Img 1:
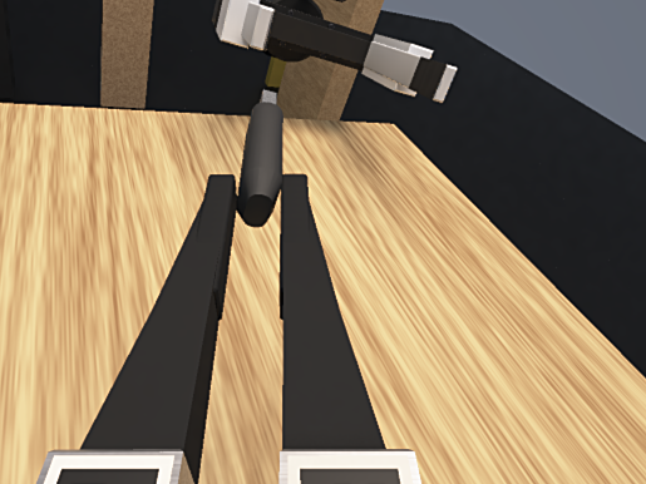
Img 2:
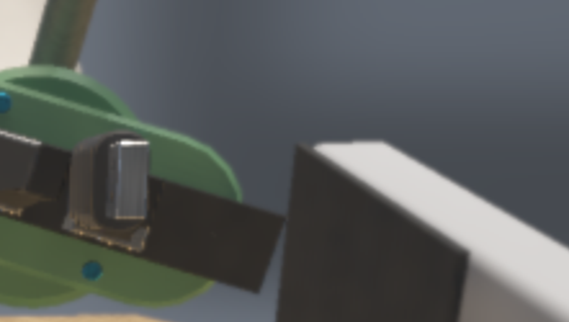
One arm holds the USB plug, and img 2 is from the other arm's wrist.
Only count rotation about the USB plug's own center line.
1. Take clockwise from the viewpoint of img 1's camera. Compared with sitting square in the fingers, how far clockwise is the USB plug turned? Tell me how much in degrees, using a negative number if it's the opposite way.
16

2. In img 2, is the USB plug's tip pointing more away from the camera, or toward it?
Toward
